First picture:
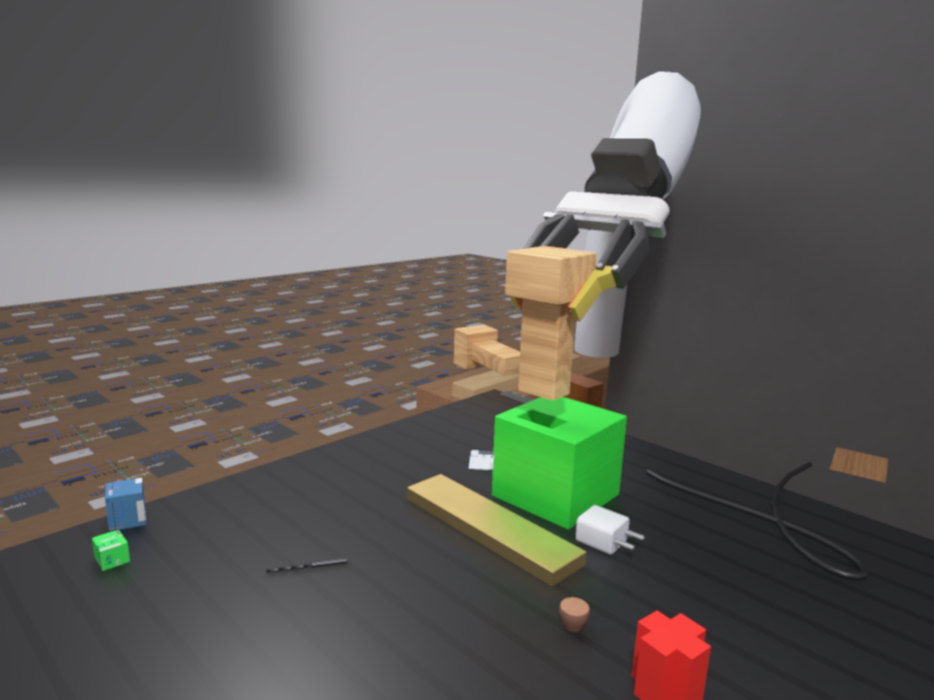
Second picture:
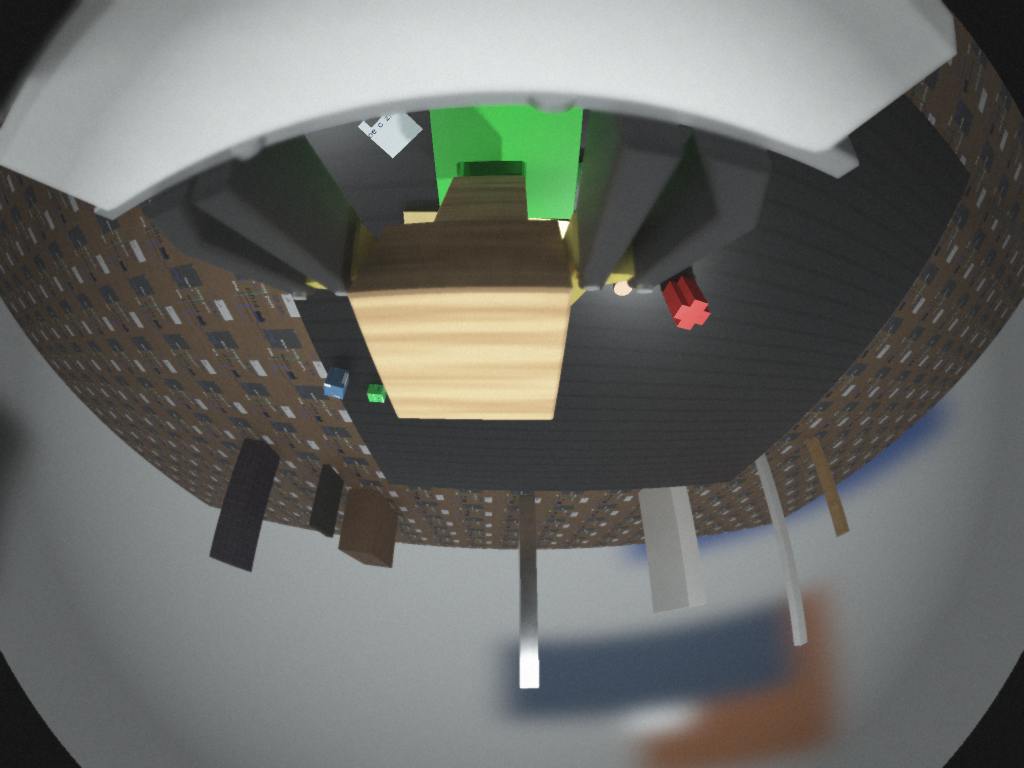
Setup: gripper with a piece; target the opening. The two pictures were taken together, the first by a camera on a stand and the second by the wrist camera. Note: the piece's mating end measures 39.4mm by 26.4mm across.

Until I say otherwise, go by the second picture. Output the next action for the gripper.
It's lined up and straight, so guide it straight in.
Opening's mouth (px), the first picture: x=542, y=418
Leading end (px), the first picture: x=543, y=391
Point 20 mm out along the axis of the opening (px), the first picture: x=543, y=397
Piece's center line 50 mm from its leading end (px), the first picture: x=547, y=338
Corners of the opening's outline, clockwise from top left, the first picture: x=515, y=416, x=533, y=408, x=568, y=420, x=551, y=428
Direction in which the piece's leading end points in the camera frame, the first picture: [-0.03, 0.96, 0.27]
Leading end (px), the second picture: x=489, y=197
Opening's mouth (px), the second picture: x=491, y=181
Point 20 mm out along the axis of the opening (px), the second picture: x=489, y=193
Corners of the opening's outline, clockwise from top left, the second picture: x=457, y=162, x=524, y=161, x=524, y=201, x=460, y=202
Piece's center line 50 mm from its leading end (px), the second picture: x=482, y=238
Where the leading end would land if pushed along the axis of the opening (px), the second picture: x=491, y=182
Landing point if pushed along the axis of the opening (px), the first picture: x=541, y=418
